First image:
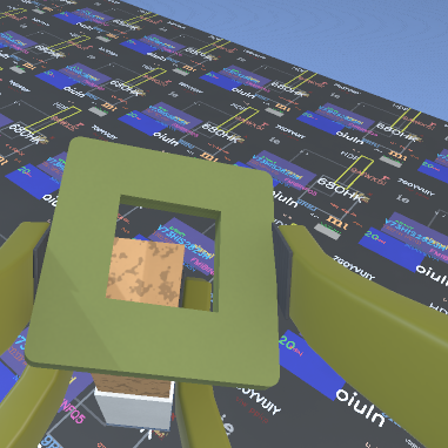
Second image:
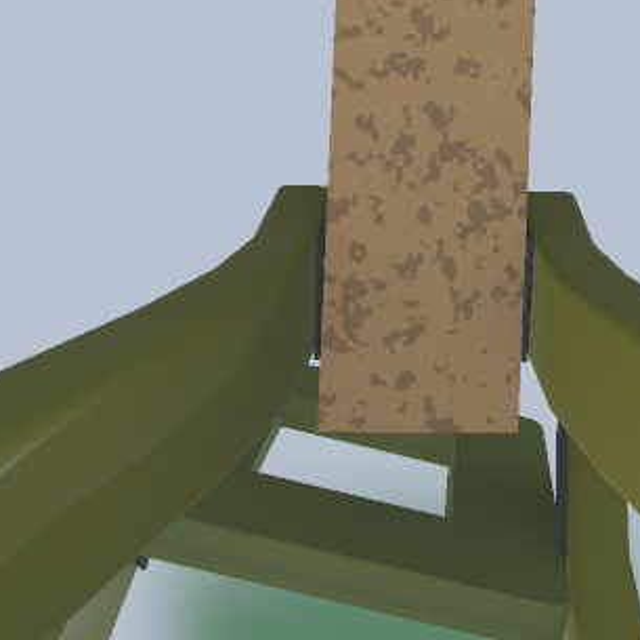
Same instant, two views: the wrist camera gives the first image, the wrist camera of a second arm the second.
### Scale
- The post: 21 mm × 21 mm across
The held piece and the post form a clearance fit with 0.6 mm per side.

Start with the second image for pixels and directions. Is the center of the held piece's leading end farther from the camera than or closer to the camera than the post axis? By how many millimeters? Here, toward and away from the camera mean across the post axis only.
3.5 mm farther
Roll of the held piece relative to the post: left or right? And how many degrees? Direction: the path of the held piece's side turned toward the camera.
3 deg left
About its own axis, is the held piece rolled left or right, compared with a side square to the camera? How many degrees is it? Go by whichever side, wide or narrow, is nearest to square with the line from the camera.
0 deg
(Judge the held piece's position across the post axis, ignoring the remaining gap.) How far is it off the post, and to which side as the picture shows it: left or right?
6.3 mm to the left
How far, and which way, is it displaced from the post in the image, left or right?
6.3 mm left
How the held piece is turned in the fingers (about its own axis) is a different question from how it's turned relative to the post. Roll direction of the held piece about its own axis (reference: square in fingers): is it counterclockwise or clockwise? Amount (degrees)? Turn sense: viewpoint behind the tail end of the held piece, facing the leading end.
3 deg clockwise
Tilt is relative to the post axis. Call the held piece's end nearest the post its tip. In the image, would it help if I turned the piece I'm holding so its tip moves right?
No
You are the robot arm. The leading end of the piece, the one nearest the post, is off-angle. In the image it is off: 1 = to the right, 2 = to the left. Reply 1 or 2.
1
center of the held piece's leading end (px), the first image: [163, 258]
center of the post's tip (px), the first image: [131, 284]
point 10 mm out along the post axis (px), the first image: [129, 266]
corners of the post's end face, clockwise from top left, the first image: [92, 235], [184, 244], [174, 339], [72, 328]
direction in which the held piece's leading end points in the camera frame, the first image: [-0.28, 0.55, 0.78]
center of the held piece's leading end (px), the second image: [363, 451]
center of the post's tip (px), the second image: [420, 395]
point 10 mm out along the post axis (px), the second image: [416, 482]
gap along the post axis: 7.8 mm
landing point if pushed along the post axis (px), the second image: [365, 384]
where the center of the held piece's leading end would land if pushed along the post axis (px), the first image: [163, 273]
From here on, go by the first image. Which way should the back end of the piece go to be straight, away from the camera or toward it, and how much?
Away from the camera, 2 degrees.
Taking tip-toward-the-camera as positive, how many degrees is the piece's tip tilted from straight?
-2 degrees
